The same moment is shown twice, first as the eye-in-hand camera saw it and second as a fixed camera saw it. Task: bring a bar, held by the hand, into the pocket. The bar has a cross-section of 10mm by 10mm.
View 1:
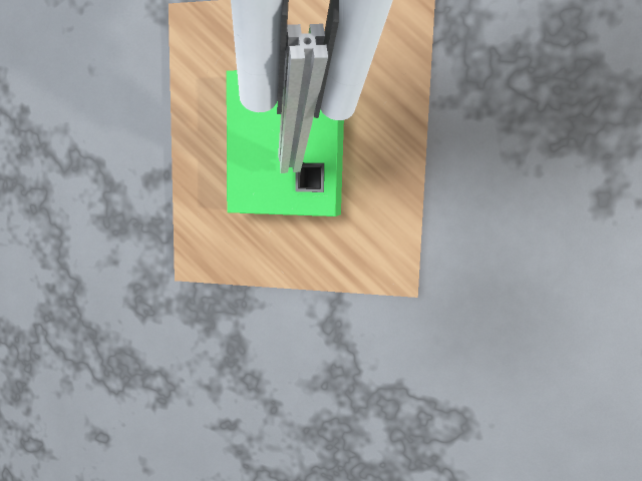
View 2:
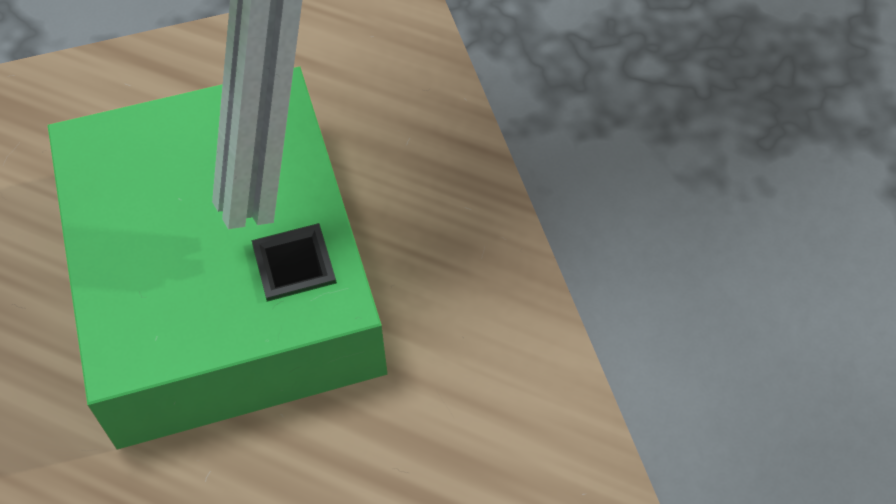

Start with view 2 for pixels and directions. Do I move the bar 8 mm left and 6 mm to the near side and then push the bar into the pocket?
Not yet. That move goes the wrong way. Swing the bar's rear end 17° left and 17° to the near side, pivoting on its tip. Twist it 10° clockwise, as seen from its rear end. Move the bar 8 mm right and 6 mm to the near side. Then guide it straight in.
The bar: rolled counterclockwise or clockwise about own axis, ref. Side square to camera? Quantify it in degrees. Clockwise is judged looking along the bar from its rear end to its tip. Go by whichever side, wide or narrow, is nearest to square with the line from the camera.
24° counterclockwise
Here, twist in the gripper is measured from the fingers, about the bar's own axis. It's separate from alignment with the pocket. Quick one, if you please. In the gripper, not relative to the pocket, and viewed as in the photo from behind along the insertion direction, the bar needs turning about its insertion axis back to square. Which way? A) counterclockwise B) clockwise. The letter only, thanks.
B
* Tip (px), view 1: [289, 163]
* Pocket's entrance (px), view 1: [309, 177]
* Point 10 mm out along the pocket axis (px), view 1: [305, 176]
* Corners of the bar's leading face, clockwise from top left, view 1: [278, 154], [297, 153], [300, 171], [280, 173]
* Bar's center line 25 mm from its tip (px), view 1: [292, 143]
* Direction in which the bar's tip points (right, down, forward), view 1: [-0.14, 0.15, 0.98]
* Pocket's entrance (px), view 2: [293, 259]
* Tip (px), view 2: [242, 212]
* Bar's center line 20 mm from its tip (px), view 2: [251, 131]
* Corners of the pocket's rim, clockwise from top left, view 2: [264, 246], [311, 234], [322, 273], [274, 285]
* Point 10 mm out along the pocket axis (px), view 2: [287, 234]
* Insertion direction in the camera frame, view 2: [0.01, 0.54, 0.84]
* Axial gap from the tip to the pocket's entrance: 13 mm
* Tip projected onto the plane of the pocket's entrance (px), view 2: [252, 245]
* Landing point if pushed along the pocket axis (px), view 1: [295, 165]
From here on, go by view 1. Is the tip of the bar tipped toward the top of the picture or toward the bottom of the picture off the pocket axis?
Down
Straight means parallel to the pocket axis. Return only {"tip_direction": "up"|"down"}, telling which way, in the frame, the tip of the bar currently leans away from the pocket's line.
{"tip_direction": "down"}
